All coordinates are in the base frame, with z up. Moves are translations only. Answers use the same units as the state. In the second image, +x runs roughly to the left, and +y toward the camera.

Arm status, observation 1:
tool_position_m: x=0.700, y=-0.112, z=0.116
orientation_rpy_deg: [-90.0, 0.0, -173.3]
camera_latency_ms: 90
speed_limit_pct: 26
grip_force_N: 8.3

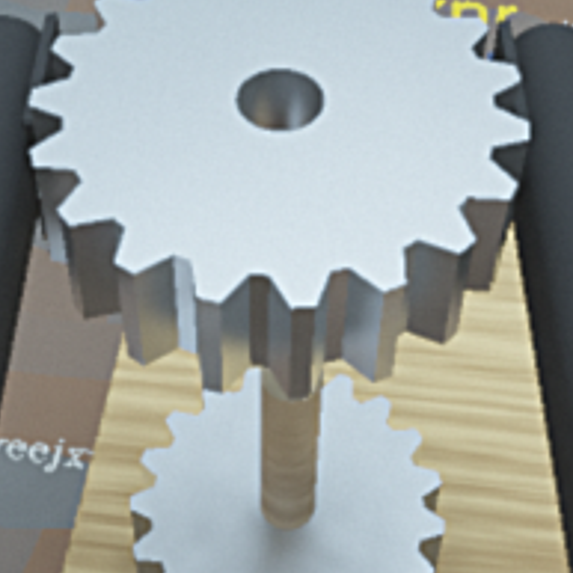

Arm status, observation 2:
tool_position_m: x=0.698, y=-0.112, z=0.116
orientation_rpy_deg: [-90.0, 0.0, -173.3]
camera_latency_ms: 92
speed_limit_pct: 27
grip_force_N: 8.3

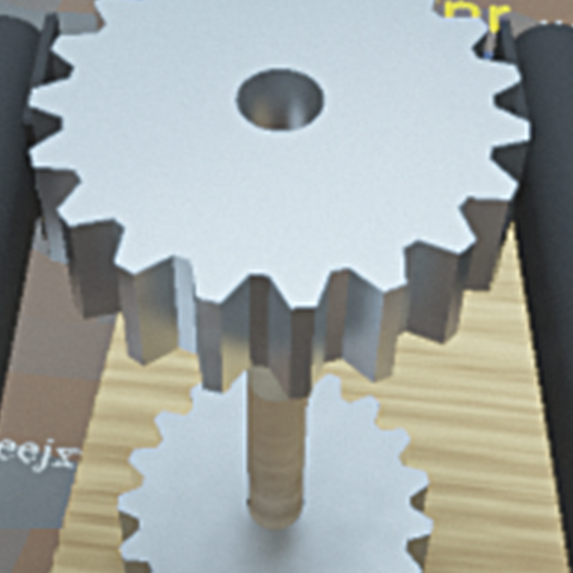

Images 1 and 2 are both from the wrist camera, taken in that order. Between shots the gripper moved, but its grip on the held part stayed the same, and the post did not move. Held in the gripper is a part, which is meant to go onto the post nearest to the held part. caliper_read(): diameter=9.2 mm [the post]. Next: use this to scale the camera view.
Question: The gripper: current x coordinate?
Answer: 0.698

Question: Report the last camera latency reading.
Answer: 92 ms

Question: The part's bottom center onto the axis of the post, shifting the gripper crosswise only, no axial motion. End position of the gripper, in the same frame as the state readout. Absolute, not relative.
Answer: x=0.699, y=-0.121, z=0.116

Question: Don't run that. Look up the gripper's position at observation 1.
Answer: x=0.700, y=-0.112, z=0.116

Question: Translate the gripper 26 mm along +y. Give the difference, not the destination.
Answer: x=0.000, y=0.026, z=0.000
